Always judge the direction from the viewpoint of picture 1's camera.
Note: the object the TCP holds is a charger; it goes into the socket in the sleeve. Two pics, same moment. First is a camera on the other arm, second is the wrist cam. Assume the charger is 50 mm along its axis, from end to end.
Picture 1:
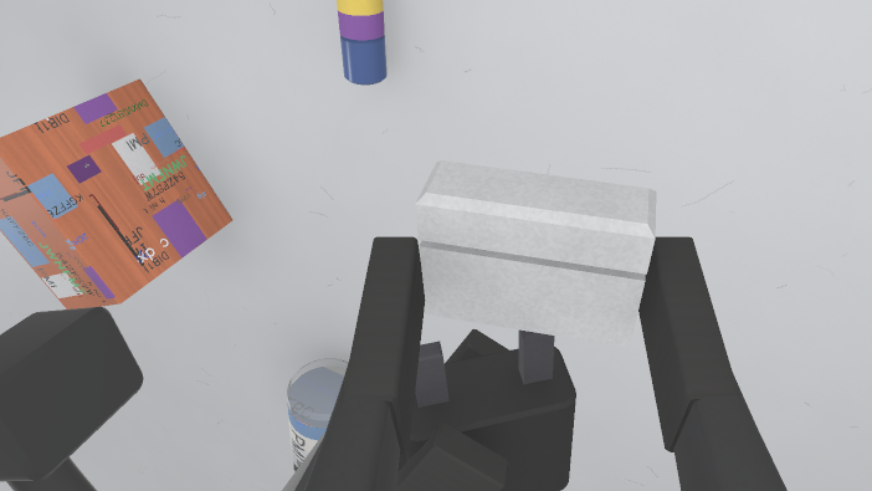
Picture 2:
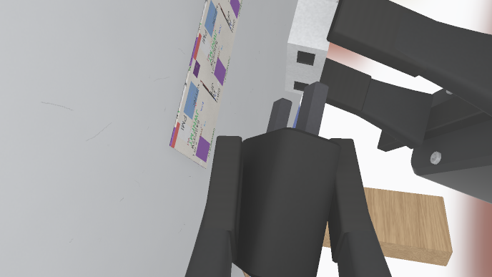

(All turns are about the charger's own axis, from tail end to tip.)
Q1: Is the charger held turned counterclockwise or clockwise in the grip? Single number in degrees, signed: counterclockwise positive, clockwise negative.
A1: +22.4
